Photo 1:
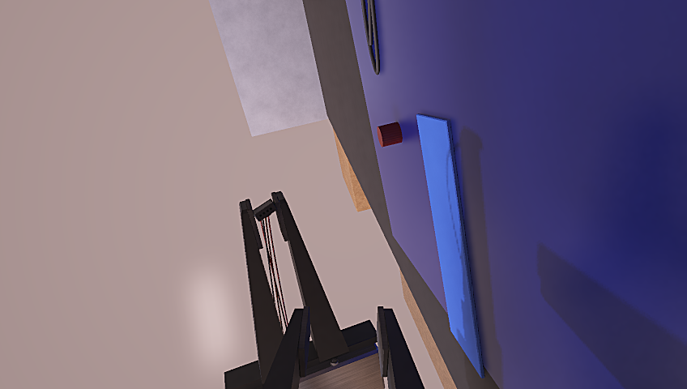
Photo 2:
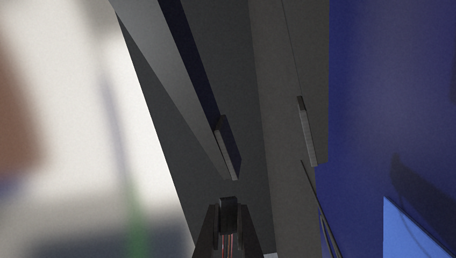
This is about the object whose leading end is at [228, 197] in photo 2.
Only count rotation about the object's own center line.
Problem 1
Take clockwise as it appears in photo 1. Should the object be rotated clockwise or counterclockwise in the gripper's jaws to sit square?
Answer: Clockwise
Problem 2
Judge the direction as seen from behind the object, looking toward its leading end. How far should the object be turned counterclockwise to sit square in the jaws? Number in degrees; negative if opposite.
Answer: 18
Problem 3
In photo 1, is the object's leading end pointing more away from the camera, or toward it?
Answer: Toward
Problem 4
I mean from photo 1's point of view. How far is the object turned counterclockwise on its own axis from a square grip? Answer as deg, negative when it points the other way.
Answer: 18
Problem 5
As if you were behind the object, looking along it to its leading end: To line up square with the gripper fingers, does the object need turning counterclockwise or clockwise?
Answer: Counterclockwise
